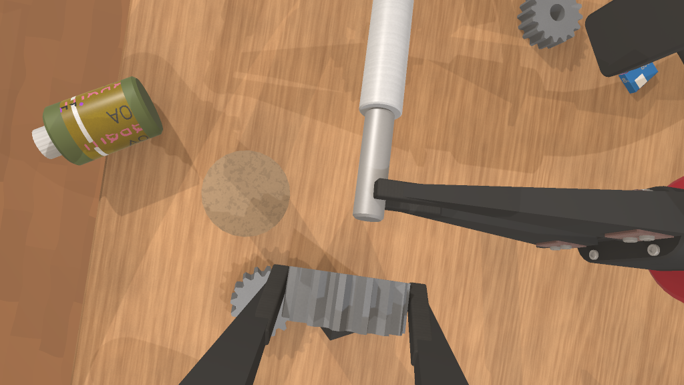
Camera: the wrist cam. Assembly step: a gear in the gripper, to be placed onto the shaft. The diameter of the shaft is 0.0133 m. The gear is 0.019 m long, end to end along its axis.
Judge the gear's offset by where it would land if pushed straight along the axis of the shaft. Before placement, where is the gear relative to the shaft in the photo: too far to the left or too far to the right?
It's too far to the left.

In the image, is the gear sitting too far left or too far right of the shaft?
Left

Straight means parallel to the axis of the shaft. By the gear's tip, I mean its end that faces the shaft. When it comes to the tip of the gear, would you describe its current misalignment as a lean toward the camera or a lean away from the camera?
Toward

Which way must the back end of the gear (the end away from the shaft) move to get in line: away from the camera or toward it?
Toward it
